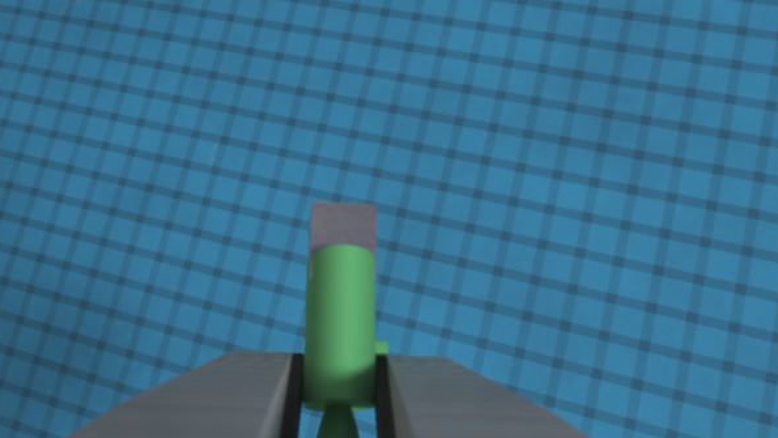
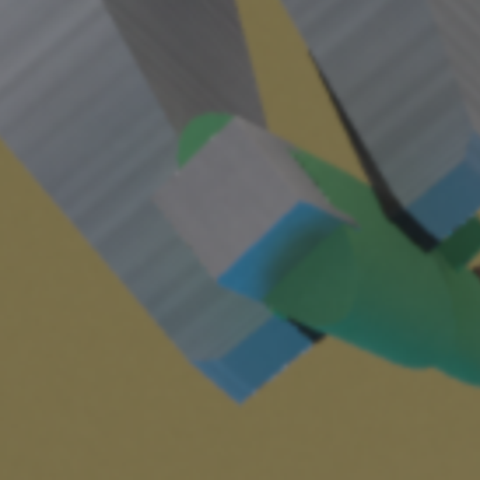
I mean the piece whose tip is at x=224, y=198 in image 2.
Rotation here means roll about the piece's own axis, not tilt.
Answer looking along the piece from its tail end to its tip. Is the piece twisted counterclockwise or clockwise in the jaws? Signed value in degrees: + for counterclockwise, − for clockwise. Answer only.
-4
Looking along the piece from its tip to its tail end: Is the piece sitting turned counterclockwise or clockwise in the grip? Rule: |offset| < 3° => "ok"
counterclockwise
